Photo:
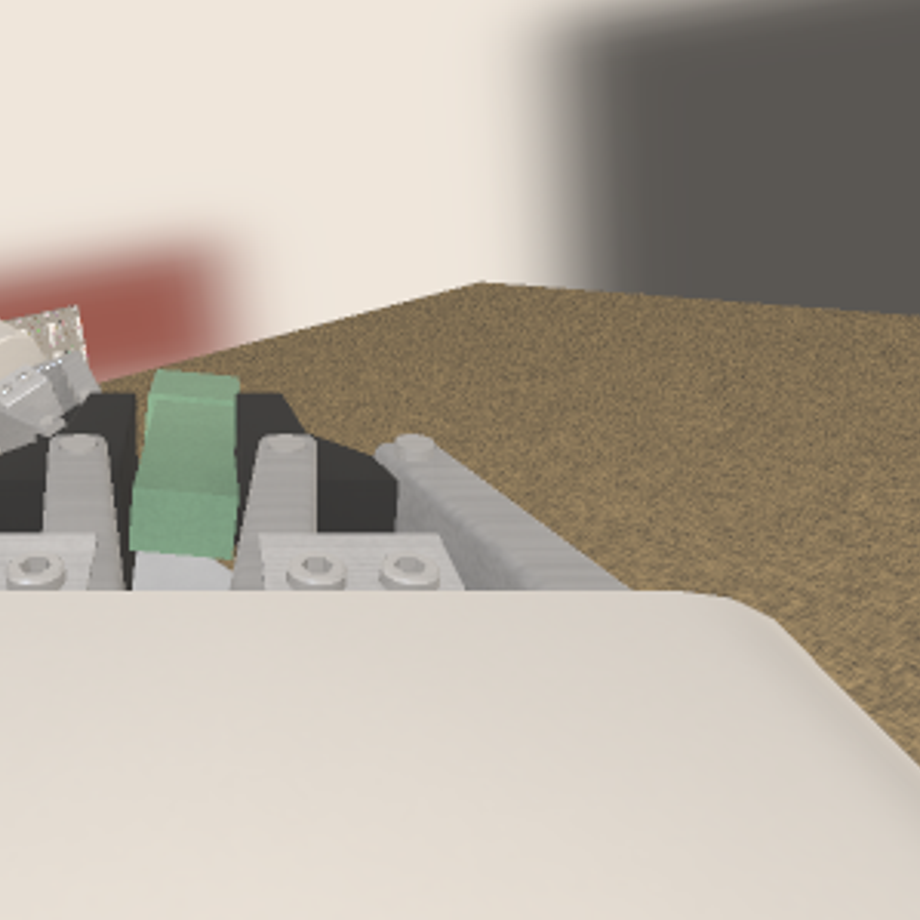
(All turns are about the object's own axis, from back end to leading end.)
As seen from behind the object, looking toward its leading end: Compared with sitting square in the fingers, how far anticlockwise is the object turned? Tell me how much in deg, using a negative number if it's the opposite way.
-5
